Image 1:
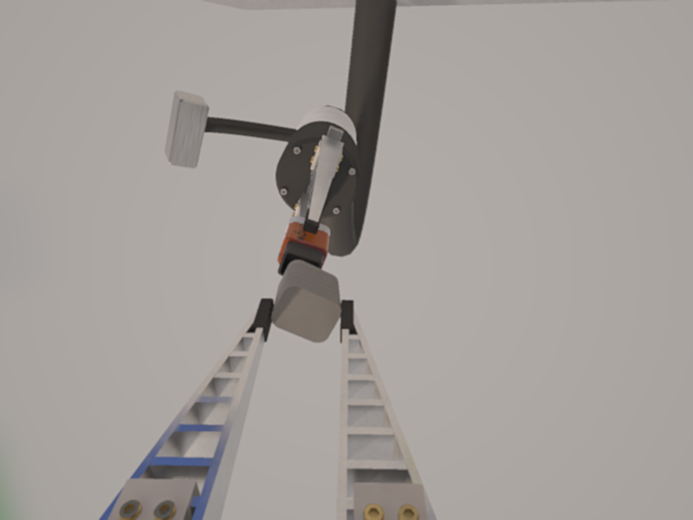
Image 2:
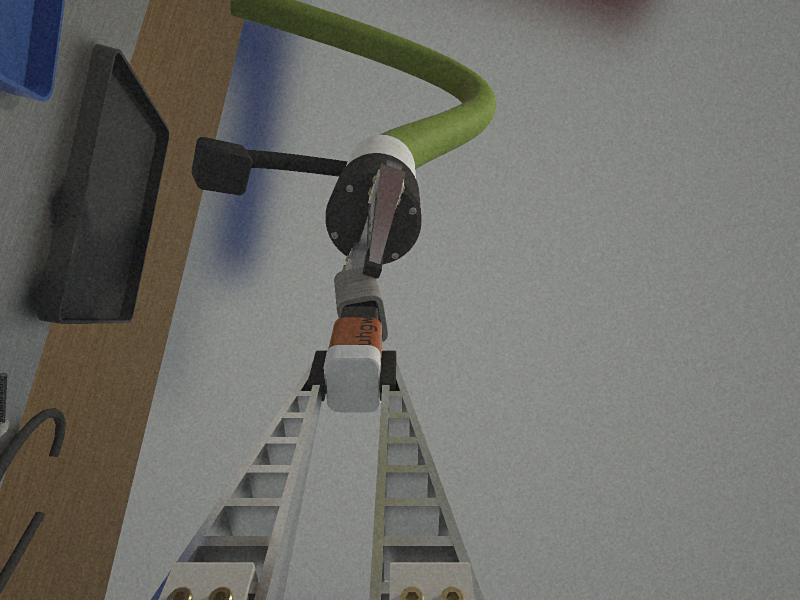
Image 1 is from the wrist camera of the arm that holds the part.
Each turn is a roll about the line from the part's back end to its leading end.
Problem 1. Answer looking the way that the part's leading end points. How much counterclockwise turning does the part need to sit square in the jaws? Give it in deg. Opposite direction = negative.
27
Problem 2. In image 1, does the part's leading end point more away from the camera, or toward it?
away
